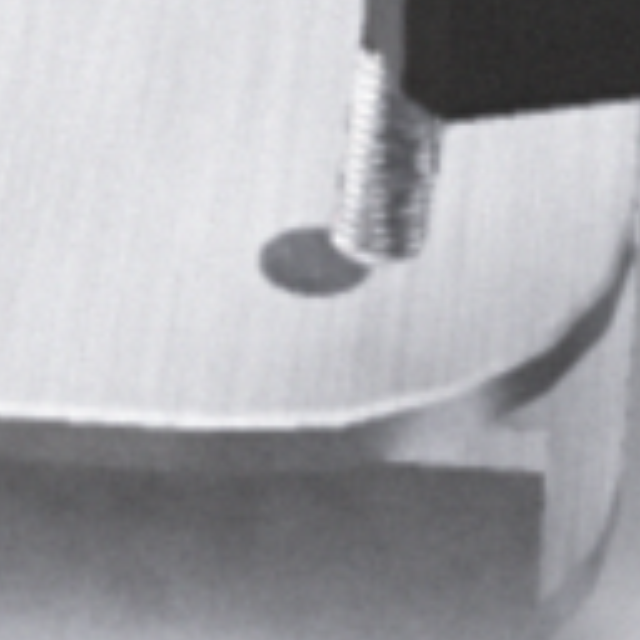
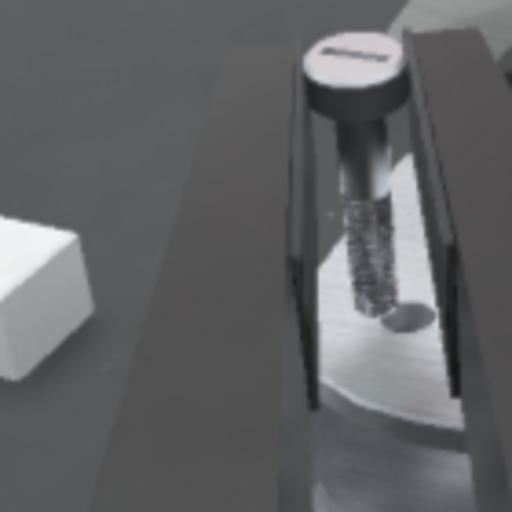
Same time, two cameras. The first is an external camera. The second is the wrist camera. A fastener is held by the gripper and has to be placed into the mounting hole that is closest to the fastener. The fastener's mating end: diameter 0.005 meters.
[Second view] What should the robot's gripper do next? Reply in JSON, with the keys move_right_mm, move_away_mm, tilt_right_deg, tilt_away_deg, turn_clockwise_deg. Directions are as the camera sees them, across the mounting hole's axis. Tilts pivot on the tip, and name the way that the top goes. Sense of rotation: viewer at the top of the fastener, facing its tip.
{"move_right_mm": 3.2, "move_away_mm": 2.1, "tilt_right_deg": 0, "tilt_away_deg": 7, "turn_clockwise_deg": 0}
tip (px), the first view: (377, 238)
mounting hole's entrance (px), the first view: (315, 261)
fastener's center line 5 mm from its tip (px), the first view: (390, 156)
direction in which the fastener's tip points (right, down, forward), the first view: [-0.05, 0.80, 0.60]
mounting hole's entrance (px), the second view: (407, 317)
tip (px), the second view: (375, 303)
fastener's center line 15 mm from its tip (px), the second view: (365, 185)
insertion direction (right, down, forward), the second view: [0.09, 0.90, 0.43]
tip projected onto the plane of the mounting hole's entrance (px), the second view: (378, 330)
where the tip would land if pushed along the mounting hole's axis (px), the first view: (375, 291)

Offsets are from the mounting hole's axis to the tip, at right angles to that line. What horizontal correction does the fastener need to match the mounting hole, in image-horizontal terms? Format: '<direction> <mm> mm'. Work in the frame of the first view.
left 3.0 mm

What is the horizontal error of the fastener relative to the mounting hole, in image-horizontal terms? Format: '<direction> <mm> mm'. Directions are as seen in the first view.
right 3.0 mm

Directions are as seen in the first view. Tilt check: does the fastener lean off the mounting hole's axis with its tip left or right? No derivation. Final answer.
left
